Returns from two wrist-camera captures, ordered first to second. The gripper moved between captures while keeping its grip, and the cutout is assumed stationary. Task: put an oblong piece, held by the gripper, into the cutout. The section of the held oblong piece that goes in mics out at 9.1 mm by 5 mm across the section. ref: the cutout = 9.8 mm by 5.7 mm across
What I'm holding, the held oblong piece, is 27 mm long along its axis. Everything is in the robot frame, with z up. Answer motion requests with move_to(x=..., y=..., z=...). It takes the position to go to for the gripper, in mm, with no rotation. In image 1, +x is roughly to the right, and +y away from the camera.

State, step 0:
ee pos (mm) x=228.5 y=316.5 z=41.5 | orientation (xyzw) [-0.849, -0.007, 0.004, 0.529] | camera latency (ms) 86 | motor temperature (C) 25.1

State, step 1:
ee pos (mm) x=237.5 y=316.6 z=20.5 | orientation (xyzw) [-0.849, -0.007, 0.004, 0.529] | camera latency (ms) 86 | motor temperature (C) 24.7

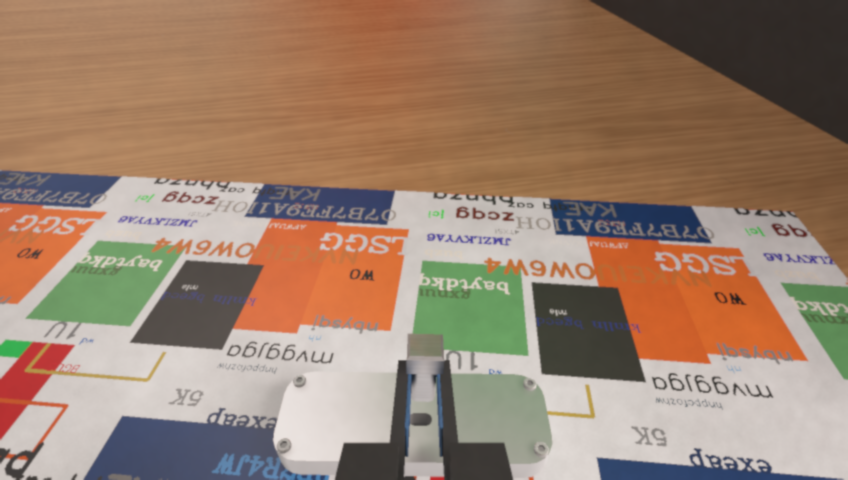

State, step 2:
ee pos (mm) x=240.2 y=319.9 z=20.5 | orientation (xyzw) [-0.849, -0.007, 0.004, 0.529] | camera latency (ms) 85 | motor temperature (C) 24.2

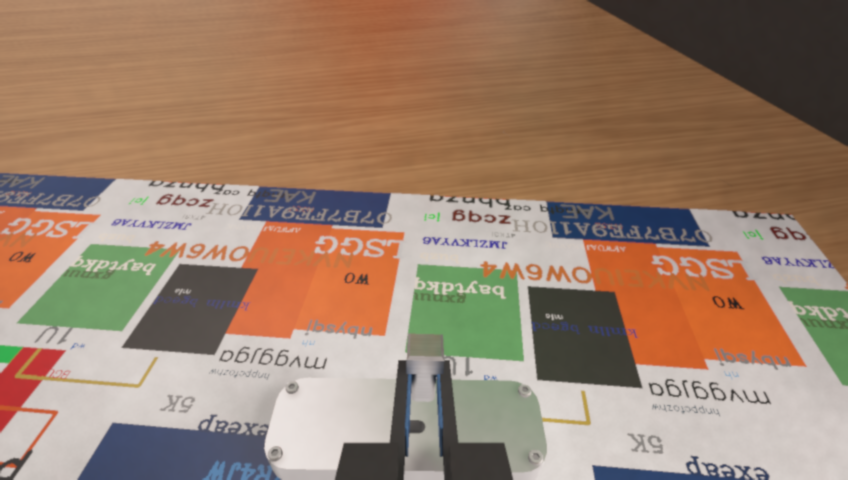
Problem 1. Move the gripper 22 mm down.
move_to(x=240.2, y=319.9, z=-1.5)

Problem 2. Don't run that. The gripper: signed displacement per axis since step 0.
x=11.7 y=3.4 z=-21.0
